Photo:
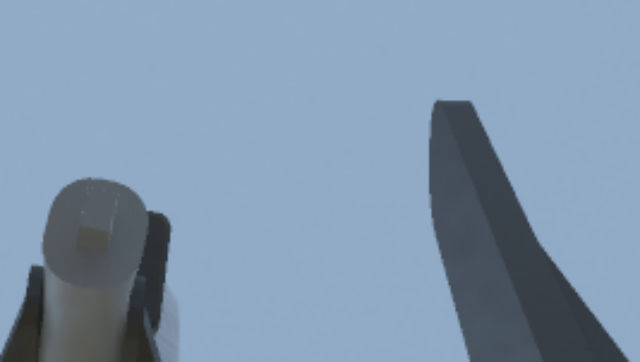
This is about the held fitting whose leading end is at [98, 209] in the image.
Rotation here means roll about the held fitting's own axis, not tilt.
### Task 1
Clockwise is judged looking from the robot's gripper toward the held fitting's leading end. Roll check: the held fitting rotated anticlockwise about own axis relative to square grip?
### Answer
yes
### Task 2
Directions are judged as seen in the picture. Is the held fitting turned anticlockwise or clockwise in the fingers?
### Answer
clockwise
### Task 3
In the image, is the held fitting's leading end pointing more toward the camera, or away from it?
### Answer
toward
